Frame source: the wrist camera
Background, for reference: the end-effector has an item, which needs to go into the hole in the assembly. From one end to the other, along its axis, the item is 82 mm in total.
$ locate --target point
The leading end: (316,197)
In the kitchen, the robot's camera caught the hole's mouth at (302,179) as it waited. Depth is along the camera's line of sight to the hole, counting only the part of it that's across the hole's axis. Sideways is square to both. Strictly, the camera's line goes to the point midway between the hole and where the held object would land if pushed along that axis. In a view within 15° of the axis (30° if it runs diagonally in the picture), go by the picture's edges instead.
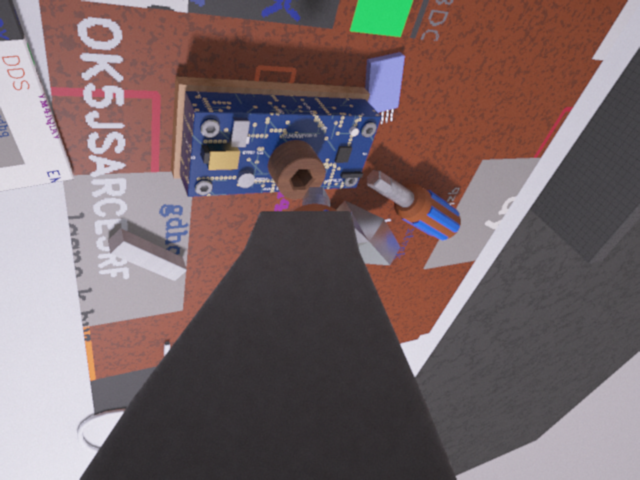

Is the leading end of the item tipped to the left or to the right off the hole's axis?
right

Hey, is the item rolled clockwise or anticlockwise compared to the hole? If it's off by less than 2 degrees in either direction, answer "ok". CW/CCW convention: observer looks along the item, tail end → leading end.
anticlockwise

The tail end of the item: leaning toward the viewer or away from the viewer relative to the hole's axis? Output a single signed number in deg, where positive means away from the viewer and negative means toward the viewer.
-31

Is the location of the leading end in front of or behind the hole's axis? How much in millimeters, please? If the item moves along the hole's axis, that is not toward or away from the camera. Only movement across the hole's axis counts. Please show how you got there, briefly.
Leading end at (316,197), hole at (302,179)
Gap along the axis ≈ 20.4 mm
Pushed straight in, it lands at (294,164)
Its miss has a component of 16.4 px toward the viewer
Scale that way ≈ 1.92 px/mm
Offset = 16.4 / 1.92 = 8.5 mm
Final answer: in front, 8.5 mm

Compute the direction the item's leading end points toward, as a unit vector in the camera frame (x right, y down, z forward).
[0.00, -0.40, 0.92]

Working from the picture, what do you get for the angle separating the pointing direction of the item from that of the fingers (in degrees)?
0 degrees

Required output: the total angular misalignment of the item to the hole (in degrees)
33 degrees
